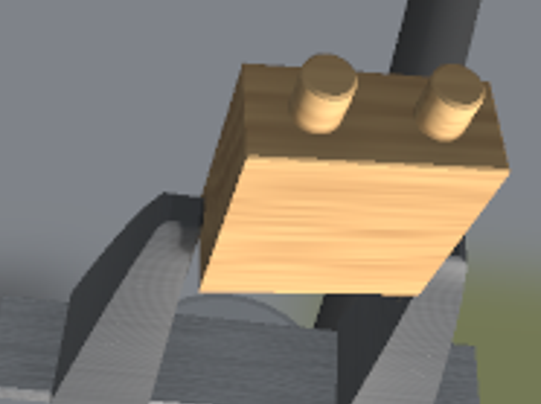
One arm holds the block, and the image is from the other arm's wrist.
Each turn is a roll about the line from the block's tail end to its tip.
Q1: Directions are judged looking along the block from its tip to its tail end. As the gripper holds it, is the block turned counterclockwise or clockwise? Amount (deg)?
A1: 6 deg counterclockwise

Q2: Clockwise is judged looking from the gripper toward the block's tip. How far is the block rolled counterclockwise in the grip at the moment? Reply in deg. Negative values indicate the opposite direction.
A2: -6

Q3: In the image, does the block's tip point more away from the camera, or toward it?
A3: toward

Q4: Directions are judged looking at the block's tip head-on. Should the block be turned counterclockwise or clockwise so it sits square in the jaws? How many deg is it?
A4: 6 deg clockwise

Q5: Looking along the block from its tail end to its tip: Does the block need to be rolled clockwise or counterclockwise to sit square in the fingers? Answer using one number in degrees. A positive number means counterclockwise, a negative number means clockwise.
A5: 6
